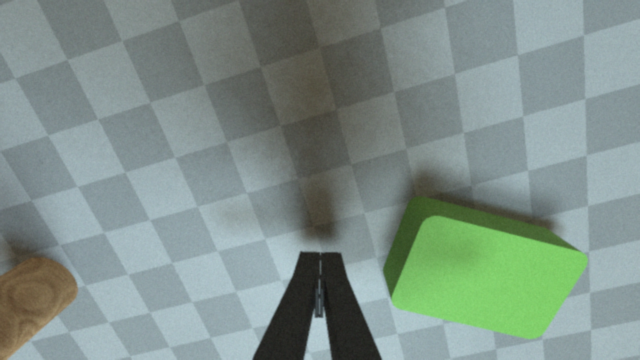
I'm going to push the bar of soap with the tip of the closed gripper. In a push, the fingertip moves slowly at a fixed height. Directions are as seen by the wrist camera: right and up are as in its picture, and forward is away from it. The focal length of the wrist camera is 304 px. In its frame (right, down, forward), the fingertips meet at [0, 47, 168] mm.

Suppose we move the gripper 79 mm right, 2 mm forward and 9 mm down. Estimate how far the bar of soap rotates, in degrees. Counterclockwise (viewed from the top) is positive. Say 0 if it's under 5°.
16

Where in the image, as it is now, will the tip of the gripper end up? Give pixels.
[461, 281]

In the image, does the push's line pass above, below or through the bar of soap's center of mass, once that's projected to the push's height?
Below it

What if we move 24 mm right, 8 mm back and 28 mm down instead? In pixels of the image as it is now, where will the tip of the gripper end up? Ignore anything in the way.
[365, 323]

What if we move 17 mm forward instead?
[320, 258]
